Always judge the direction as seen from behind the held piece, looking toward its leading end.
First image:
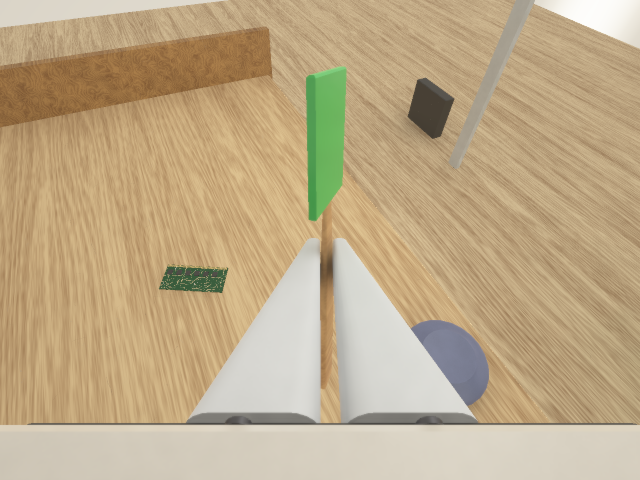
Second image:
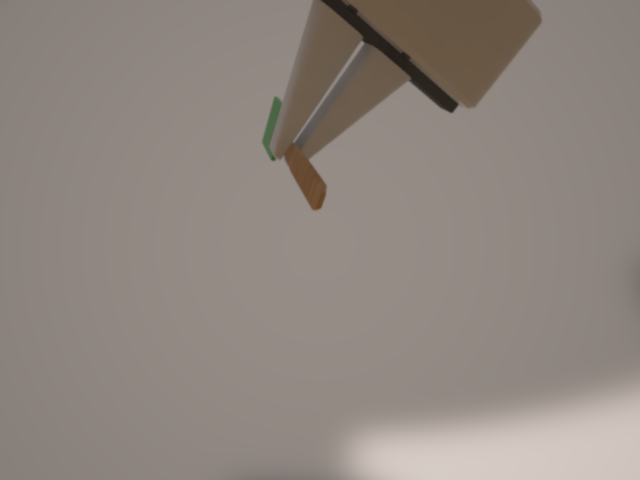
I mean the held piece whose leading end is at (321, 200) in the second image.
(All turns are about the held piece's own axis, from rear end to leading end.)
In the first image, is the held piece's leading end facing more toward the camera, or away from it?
Away
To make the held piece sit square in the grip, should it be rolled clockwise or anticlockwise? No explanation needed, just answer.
Anticlockwise
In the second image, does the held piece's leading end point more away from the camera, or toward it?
Toward
